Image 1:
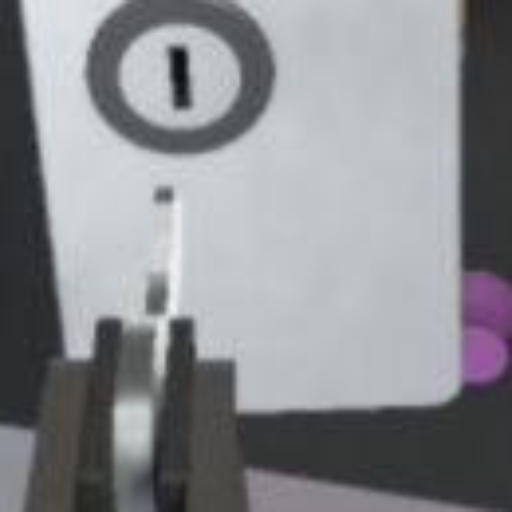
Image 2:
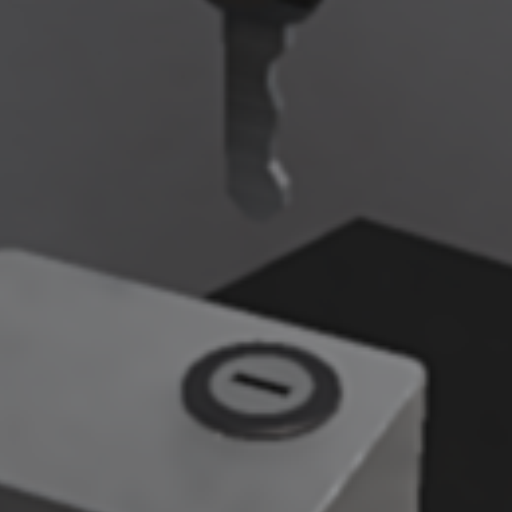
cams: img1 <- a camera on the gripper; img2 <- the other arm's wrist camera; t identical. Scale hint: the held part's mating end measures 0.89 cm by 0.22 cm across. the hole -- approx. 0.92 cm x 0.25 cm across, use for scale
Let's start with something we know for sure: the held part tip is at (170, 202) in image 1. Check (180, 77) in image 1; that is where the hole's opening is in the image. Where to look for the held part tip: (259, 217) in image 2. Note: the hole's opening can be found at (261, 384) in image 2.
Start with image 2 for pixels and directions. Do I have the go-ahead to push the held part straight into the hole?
Yes. It's lined up and straight, so slide it straight in.
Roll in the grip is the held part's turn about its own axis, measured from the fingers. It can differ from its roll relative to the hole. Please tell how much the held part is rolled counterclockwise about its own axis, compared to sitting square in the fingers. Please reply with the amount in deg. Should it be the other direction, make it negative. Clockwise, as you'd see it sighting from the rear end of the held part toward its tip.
+3
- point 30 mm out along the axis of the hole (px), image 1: (168, 218)
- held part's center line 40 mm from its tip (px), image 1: (144, 460)
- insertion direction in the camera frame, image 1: [0.00, -0.45, 0.89]
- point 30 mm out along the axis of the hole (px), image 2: (259, 196)
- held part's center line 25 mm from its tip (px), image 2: (258, 37)
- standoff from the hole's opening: 27 mm
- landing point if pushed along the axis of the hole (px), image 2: (261, 384)
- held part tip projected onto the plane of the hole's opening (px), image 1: (180, 77)
